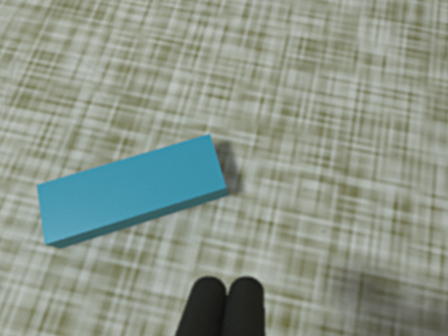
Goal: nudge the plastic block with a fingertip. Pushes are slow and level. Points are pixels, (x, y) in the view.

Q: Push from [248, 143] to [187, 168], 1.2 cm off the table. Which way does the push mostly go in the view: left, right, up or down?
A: left

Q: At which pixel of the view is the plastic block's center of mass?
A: [136, 190]

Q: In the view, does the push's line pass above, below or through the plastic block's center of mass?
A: Through it

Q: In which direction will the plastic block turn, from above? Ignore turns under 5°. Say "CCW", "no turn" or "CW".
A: no turn
